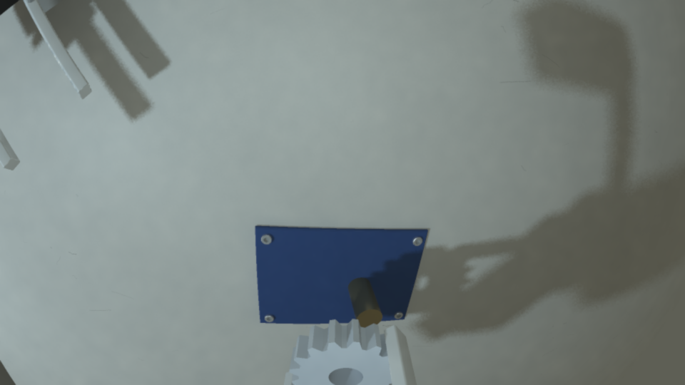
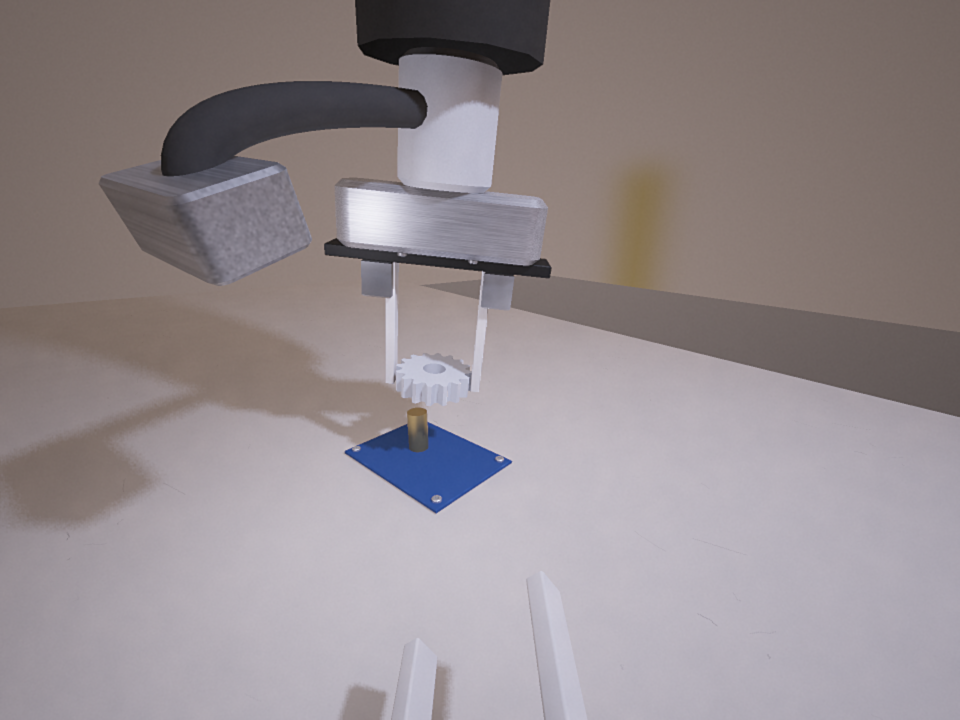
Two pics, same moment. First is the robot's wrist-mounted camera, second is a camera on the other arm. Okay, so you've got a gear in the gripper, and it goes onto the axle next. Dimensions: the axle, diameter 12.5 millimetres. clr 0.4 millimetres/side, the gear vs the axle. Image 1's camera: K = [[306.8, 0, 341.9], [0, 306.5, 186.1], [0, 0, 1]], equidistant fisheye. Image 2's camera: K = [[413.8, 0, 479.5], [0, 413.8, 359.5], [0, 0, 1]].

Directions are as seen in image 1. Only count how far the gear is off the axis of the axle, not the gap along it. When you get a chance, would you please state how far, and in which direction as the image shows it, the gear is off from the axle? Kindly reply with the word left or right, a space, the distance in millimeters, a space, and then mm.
left 14.3 mm
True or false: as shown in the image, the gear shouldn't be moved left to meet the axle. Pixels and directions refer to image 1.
True
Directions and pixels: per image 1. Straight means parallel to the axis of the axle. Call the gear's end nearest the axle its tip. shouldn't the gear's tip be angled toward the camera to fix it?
yes
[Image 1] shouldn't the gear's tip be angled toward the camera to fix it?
yes
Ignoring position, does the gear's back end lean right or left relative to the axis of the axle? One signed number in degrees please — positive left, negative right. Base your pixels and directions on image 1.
8
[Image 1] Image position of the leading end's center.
[345, 355]
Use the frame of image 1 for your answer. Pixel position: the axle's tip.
[369, 318]
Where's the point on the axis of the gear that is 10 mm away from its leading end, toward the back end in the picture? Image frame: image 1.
[345, 374]
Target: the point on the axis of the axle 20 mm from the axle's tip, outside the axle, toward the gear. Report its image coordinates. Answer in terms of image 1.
[379, 350]
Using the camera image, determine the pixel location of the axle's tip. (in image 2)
[417, 411]
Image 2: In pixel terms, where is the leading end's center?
[433, 386]
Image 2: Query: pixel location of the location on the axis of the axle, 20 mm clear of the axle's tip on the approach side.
[415, 381]
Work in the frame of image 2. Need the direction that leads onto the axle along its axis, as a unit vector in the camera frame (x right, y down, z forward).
[0.00, 0.95, 0.32]
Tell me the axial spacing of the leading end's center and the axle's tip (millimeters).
20.4
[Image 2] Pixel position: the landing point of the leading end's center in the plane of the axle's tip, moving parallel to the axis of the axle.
[434, 417]
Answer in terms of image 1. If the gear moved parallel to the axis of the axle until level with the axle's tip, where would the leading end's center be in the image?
[338, 322]
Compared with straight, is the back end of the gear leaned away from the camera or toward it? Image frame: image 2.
Toward the camera
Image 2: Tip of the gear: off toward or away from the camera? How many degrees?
Away, 7°
